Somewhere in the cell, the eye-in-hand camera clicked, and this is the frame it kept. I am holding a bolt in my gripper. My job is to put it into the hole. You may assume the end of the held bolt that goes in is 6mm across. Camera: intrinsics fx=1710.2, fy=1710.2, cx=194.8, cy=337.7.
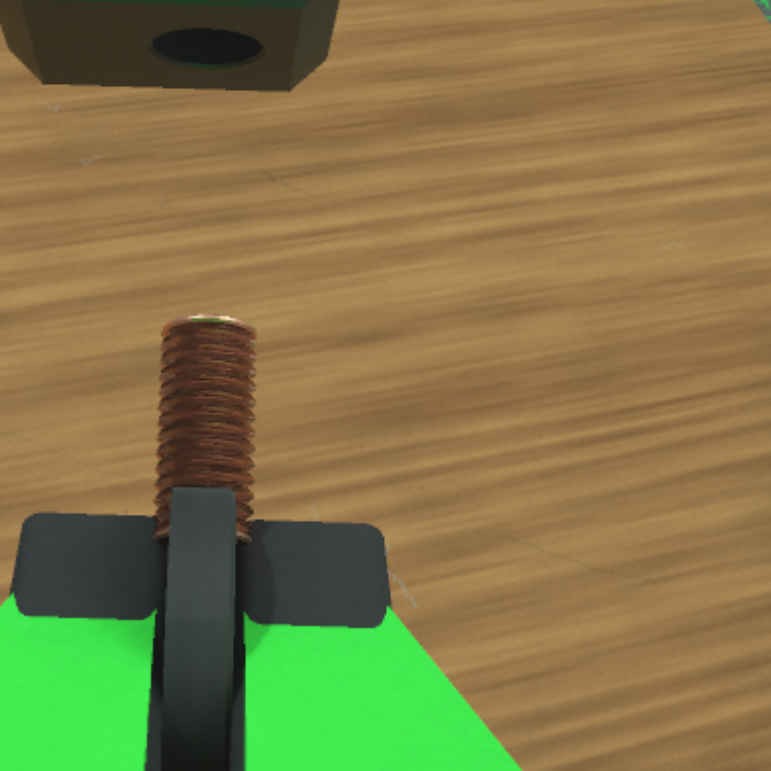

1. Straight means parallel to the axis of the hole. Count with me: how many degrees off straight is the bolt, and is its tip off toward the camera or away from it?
9 degrees, away from the camera.
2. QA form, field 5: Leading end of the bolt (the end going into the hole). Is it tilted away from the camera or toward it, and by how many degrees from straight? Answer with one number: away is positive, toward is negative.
9°
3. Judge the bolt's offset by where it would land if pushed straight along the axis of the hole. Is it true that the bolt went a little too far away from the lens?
Yes
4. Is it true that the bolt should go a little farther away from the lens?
No
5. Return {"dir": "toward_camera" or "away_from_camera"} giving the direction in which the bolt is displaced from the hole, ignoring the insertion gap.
{"dir": "away_from_camera"}
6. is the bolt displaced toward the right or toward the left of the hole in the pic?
toward the right
